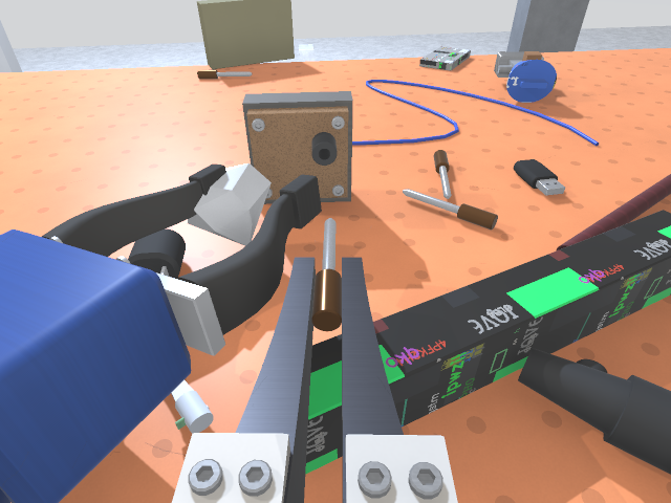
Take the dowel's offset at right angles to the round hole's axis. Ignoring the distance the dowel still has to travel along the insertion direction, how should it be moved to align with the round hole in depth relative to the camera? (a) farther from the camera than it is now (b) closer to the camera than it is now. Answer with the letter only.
a
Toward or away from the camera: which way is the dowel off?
Toward the camera
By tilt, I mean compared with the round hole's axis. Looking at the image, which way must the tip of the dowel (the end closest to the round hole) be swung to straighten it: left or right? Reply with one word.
left
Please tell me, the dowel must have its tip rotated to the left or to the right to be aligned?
To the left.
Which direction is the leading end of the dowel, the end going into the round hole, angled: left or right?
right
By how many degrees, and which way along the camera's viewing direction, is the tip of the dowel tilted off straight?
2° away from the camera
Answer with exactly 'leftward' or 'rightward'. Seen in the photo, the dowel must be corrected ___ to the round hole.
leftward
